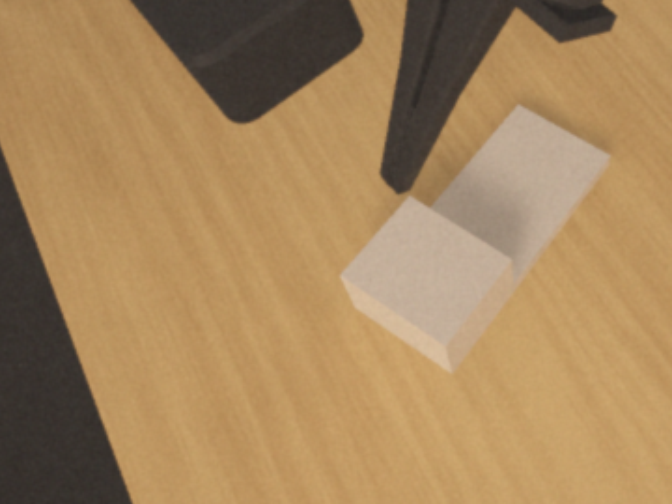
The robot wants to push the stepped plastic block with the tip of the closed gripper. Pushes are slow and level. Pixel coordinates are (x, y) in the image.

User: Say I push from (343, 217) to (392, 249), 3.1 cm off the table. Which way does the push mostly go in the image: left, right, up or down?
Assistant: right

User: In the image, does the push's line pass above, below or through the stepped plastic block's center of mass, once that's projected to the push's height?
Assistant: Below it

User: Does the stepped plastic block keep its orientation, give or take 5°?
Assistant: No.
